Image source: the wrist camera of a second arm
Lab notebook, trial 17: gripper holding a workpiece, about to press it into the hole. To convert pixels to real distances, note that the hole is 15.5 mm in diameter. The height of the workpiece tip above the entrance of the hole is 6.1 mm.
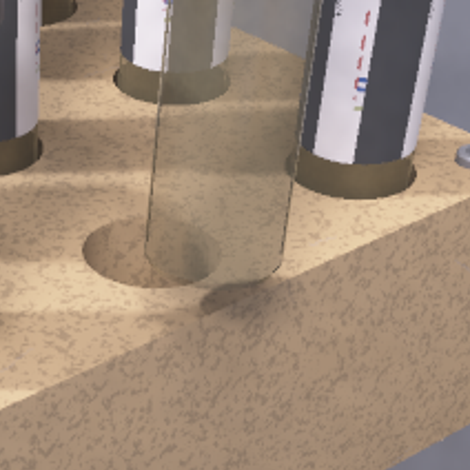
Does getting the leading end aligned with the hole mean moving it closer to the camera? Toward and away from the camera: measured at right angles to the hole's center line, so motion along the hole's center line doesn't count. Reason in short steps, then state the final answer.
Leading end at (211, 262), hole at (152, 251)
Gap along the axis ≈ 6.1 mm
Pushed straight in, it lands at (206, 314)
Its miss has a component of 59.1 px closer to the camera
Scale that way ≈ 4.87 px/mm
Offset = 59.1 / 4.87 = 12.1 mm
=> no
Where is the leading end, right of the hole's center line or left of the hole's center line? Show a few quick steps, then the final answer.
Leading end at (211, 262), hole at (152, 251)
Gap along the axis ≈ 6.1 mm
Pushed straight in, it lands at (206, 314)
Its miss has a component of 59.7 px right
Scale that way ≈ 9.35 px/mm
Offset = 59.7 / 9.35 = 6.4 mm
=> right
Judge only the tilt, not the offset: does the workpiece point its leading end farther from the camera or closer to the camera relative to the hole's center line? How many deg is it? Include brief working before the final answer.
If it were straight, the workpiece would be seen about 60° from end-on
It's seen about 66° from end-on
Its tail end leans 66 - 60 = 6° farther from the camera, so its leading end points closer to the camera
=> 6° closer
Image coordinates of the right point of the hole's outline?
(222, 256)
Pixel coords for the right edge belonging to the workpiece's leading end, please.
(274, 267)
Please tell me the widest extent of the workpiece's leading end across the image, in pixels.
124
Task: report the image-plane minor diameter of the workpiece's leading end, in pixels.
52
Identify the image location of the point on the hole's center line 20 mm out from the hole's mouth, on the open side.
(165, 77)
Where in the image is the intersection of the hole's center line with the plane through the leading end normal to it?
(156, 201)
